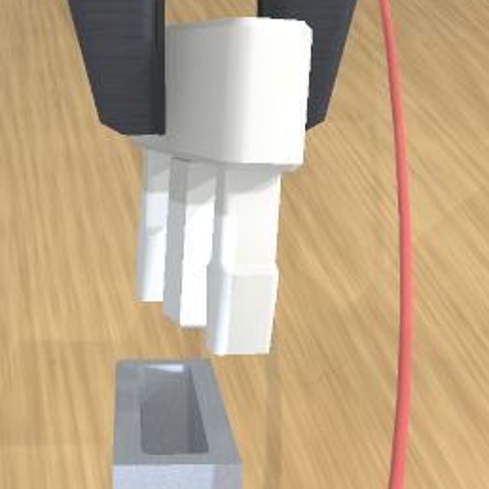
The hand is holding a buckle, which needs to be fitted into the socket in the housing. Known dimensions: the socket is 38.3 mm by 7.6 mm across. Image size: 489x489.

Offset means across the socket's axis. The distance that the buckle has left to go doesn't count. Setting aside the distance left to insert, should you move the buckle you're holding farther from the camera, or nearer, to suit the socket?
Nearer

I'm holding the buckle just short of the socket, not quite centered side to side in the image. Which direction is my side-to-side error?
Rightward.

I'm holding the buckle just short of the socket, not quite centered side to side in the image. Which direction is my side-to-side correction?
Leftward.

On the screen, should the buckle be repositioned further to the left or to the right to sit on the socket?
It should be repositioned further to the left.

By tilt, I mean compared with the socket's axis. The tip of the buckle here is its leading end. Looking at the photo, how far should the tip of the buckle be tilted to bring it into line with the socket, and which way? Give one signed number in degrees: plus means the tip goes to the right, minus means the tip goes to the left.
3°
